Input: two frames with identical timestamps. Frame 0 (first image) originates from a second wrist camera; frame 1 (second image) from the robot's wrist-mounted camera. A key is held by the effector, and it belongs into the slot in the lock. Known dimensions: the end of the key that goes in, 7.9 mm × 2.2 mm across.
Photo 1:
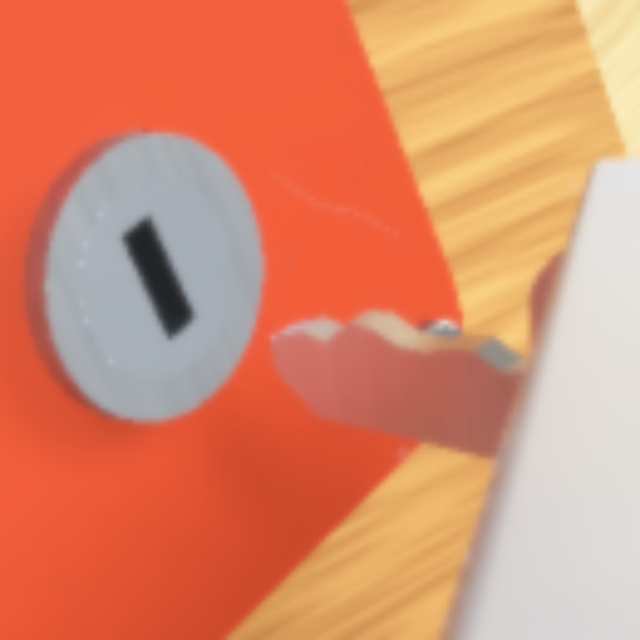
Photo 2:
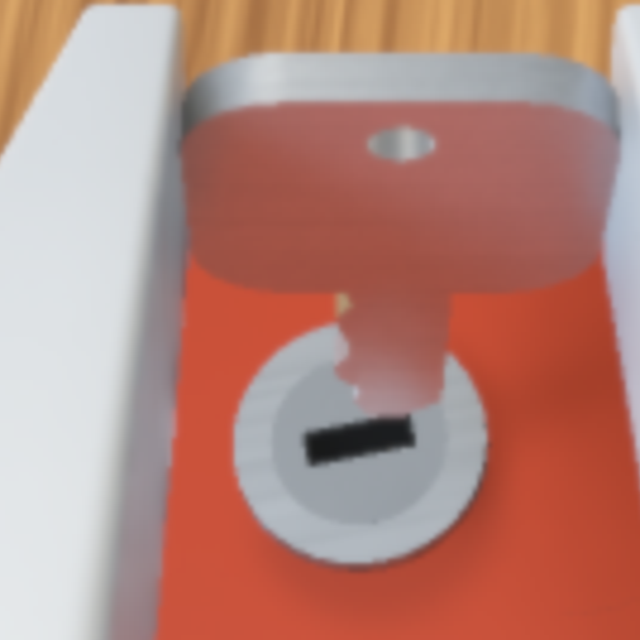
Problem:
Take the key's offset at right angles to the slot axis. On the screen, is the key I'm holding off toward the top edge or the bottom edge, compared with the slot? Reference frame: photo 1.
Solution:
bottom

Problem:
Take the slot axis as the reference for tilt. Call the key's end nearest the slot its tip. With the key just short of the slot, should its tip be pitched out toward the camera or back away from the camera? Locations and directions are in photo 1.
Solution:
Back away from the camera

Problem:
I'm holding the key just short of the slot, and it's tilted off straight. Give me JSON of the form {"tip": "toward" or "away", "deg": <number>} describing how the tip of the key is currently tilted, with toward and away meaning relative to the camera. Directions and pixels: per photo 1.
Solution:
{"tip": "toward", "deg": 4.0}

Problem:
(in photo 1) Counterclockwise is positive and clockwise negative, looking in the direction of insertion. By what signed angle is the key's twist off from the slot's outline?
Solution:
-9.8°

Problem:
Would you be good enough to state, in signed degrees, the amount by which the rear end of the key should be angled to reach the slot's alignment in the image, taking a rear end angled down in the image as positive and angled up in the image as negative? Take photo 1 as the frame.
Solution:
-4.2°
